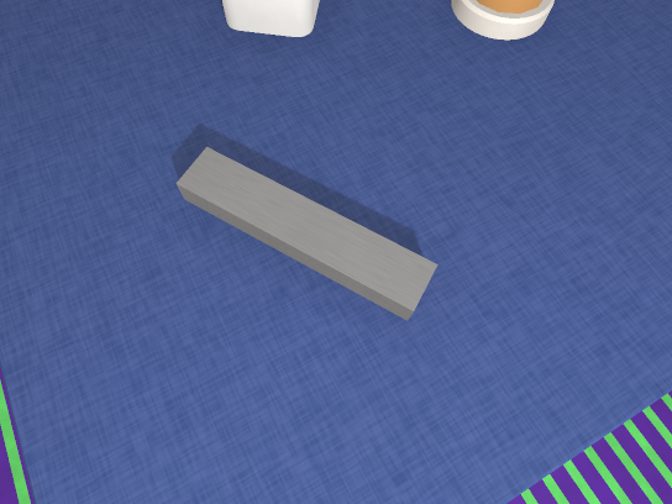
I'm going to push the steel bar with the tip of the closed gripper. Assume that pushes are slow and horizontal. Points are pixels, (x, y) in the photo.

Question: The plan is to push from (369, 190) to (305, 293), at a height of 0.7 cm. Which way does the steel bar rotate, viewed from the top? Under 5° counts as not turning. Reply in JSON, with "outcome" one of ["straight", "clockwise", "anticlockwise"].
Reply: {"outcome": "clockwise"}
